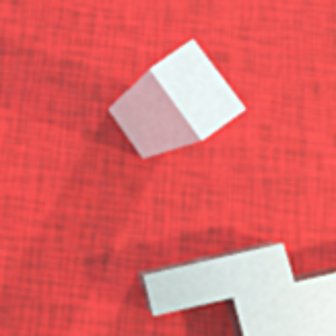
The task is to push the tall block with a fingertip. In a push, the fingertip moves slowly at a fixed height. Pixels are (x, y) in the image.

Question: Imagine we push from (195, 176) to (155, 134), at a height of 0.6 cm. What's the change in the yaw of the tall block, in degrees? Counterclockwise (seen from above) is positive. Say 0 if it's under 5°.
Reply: 0
